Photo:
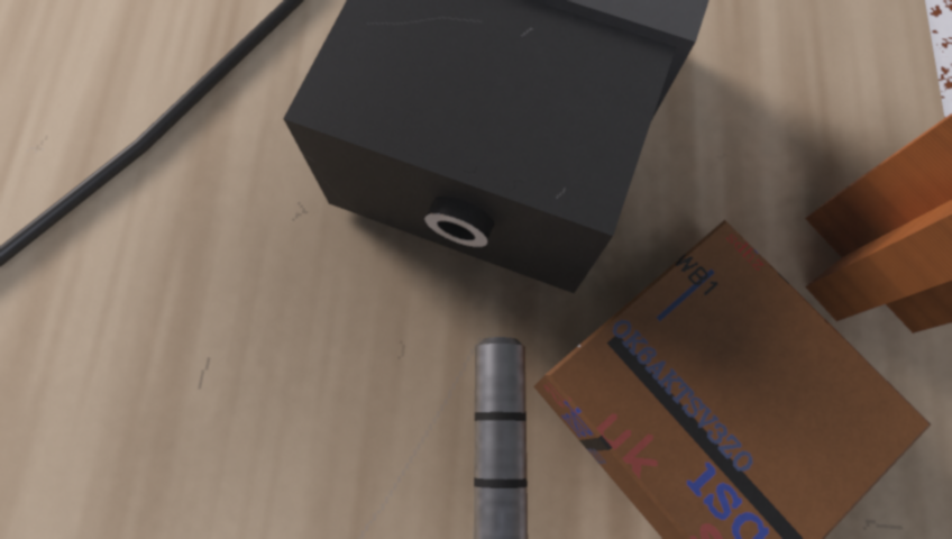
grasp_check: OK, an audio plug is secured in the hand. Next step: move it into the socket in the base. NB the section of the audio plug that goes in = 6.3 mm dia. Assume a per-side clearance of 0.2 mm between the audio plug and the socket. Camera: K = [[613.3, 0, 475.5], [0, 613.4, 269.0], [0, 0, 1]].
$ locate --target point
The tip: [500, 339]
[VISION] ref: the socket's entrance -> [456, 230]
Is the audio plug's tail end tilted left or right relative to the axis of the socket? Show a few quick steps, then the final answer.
Tip at [500, 339]
20 mm back along its center line: [500, 508]
If it were straight, that would be at [441, 497]
The difference has a component of 59.3 px right
At about 8.52 px/mm, that's 59.3 / 8.52 = 7.0 mm
Its tail end leans asin(7.0 / 20) = 20° that way, so its tip points left
Answer: Right
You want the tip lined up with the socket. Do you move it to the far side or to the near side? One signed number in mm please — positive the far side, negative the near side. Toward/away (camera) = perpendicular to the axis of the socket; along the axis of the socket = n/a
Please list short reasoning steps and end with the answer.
Tip at [500, 339], socket at [456, 230]
Gap along the axis ≈ 17.6 mm
Pushed straight in, it lands at [545, 218]
Its miss has a component of 43.6 px to the near side
Scale that way ≈ 2.38 px/mm
Offset = 43.6 / 2.38 = 18.3 mm
Answer: +18.3
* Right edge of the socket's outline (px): [475, 238]
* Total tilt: 20 deg
